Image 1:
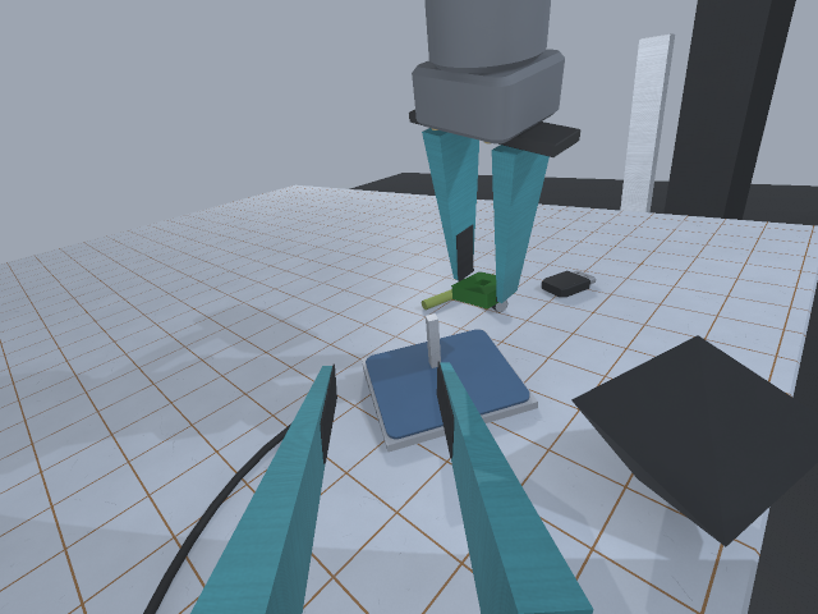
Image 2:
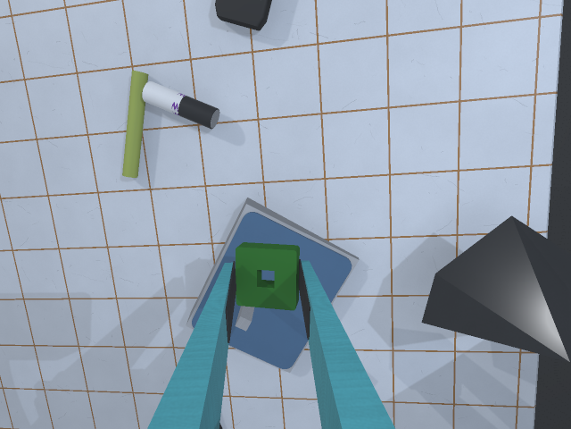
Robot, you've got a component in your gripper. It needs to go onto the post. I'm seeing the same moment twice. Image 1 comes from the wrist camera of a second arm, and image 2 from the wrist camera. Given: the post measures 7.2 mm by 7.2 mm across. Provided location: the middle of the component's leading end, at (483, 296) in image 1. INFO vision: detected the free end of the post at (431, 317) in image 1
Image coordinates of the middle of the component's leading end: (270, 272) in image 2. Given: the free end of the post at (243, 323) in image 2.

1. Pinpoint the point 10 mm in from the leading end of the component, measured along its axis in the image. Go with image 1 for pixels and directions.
(482, 282)

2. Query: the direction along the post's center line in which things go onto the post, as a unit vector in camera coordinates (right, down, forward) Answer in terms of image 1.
[0.08, 0.82, 0.57]

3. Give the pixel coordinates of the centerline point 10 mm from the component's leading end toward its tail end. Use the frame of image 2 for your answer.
(265, 278)

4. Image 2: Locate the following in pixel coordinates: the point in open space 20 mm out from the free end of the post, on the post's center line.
(237, 345)

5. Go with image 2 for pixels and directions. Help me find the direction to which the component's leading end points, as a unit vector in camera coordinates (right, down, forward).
[0.18, -0.17, 0.97]

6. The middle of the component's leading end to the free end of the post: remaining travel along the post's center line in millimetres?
6 mm

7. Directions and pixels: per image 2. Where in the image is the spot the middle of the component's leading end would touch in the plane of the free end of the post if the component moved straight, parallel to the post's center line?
(270, 267)

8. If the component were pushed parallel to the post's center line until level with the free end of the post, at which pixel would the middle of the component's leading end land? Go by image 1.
(483, 303)

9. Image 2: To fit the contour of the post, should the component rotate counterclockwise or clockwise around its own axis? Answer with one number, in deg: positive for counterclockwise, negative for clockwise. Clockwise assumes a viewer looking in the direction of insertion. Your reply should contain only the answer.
-27

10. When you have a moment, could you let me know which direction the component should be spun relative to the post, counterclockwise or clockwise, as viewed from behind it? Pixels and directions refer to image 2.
Clockwise

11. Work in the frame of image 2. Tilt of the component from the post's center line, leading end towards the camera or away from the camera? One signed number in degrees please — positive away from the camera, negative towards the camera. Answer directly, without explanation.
+3

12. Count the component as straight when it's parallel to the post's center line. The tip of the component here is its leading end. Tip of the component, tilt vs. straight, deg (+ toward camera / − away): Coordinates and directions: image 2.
-3°

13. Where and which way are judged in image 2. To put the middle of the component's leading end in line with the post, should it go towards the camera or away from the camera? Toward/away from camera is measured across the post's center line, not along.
away

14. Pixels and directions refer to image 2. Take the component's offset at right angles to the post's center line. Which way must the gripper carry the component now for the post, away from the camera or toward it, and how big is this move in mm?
Away from the camera, 38 mm.

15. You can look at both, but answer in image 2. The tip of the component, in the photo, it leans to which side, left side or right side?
right

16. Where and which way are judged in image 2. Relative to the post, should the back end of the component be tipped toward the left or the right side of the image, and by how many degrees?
Toward the right side, 10 degrees

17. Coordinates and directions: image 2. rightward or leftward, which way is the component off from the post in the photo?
rightward

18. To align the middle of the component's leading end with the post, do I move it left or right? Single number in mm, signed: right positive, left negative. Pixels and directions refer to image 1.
-36

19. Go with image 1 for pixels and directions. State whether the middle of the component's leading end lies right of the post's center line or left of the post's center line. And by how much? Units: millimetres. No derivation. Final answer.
36 mm right
